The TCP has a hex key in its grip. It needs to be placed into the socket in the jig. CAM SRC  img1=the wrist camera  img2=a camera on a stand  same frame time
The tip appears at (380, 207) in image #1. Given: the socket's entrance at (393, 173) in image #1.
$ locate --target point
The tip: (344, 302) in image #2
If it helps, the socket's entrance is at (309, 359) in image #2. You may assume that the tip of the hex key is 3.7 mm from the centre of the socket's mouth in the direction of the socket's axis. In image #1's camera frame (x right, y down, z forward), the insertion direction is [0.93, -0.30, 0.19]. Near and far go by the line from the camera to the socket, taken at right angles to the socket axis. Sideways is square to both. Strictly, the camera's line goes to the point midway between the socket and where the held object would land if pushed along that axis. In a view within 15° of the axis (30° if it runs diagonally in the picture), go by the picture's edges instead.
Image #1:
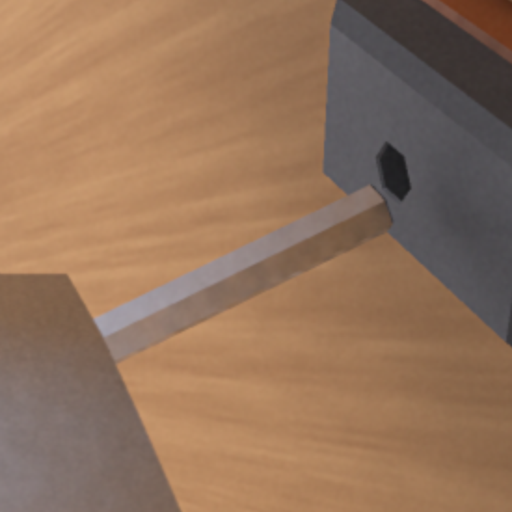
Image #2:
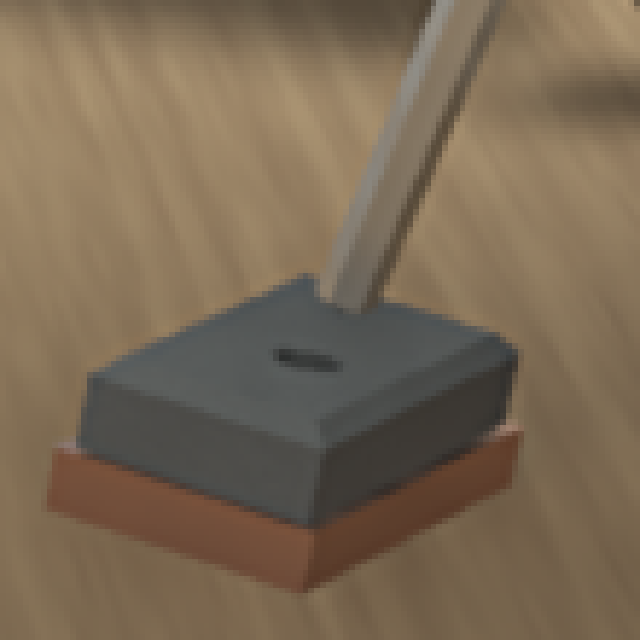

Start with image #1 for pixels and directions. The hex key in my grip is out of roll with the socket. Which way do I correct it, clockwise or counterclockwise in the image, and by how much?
Counterclockwise, by 8°.
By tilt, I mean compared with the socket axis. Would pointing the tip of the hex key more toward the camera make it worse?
Yes
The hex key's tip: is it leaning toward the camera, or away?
toward
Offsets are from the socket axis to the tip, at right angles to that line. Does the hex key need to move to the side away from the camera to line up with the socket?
Yes
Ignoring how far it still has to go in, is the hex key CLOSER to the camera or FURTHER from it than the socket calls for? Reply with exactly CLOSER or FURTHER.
CLOSER
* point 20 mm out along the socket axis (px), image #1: (191, 235)
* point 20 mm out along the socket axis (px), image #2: (360, 110)
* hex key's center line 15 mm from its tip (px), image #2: (416, 129)
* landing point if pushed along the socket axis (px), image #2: (335, 348)
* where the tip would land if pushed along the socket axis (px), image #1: (417, 195)
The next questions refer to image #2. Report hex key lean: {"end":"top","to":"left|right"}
{"end":"top","to":"right"}
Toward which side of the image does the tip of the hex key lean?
Left
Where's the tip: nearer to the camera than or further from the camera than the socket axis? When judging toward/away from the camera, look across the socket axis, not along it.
further
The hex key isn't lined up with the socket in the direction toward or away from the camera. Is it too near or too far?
Too far
